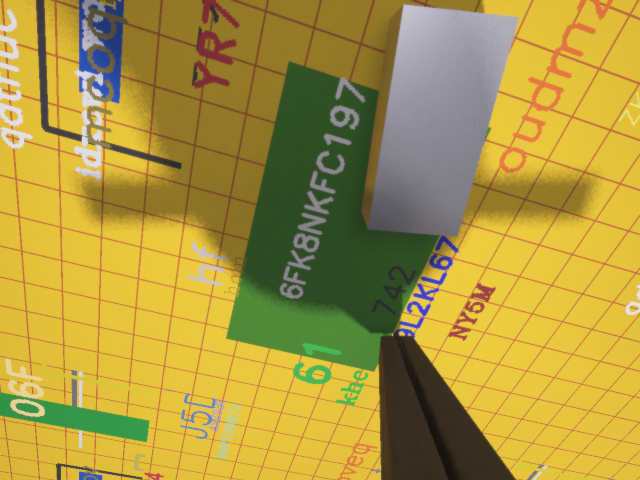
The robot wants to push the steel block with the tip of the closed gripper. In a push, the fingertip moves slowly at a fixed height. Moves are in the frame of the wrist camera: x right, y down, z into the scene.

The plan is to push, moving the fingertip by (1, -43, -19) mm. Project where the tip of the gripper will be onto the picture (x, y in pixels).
(415, 202)

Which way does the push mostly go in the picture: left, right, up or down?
up

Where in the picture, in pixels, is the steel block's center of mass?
(425, 132)

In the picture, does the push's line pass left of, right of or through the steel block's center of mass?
Through it

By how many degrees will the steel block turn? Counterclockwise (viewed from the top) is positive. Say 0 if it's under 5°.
0

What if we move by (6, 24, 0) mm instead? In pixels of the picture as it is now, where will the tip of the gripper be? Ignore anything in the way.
(412, 421)

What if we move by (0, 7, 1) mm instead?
(393, 367)

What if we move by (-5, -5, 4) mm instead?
(376, 326)
